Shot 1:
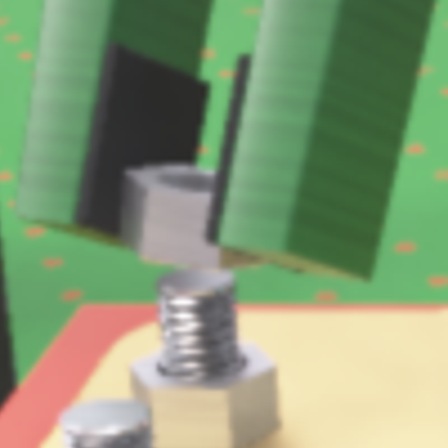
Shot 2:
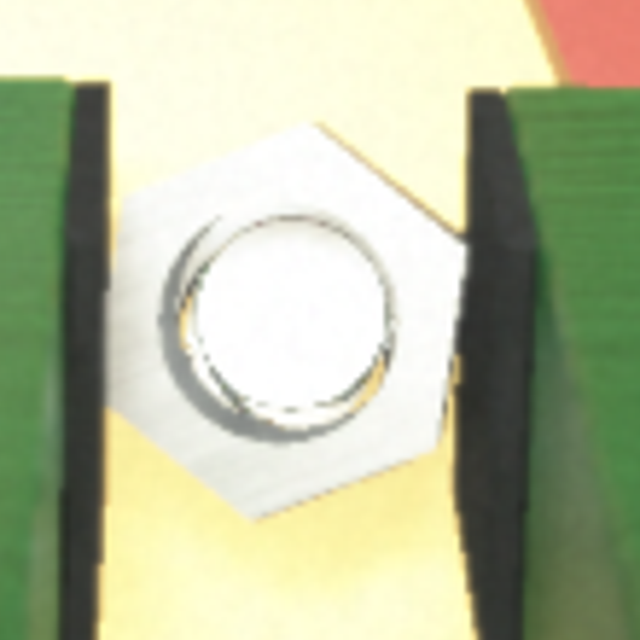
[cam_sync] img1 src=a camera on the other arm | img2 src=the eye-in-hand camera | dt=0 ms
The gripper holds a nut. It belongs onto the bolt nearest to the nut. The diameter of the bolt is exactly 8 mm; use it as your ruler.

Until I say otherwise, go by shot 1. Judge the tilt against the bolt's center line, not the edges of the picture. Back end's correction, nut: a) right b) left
b
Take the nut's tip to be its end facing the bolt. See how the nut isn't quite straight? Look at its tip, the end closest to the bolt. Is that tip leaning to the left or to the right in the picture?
Left
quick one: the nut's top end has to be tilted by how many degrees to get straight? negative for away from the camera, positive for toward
+4°
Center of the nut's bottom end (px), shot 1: (193, 253)
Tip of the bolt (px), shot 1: (194, 278)
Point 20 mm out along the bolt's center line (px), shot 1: (176, 72)
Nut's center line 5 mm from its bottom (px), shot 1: (199, 201)
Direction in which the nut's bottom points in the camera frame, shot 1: [-0.12, 0.94, 0.33]
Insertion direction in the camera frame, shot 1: [0.06, 0.91, 0.41]
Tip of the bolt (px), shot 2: (291, 312)
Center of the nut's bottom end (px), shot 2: (293, 310)
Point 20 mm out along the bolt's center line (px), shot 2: (310, 251)
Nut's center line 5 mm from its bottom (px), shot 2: (282, 318)
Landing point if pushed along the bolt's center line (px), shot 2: (291, 316)
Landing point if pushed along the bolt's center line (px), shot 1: (195, 278)
